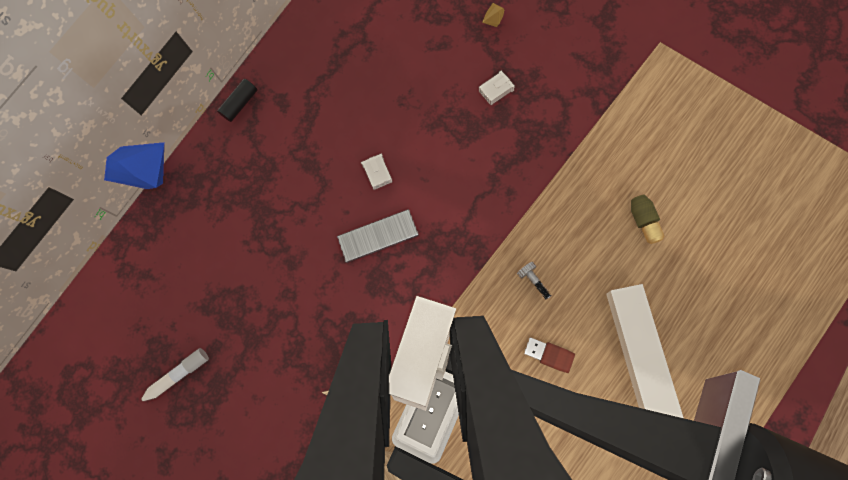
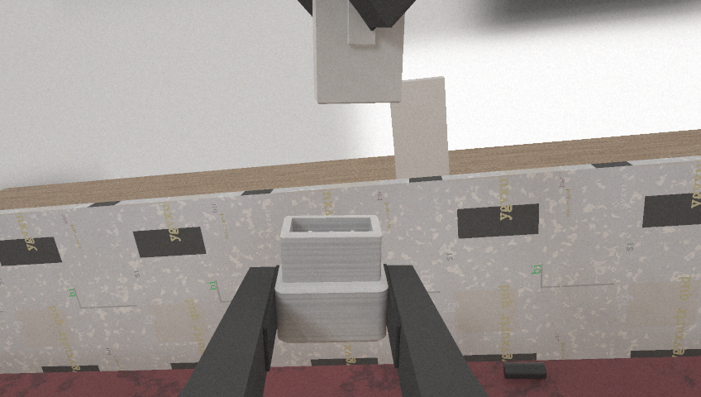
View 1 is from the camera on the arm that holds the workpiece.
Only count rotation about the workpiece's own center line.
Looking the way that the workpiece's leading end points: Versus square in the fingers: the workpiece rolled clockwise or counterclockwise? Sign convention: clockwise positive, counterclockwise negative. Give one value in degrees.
21.8
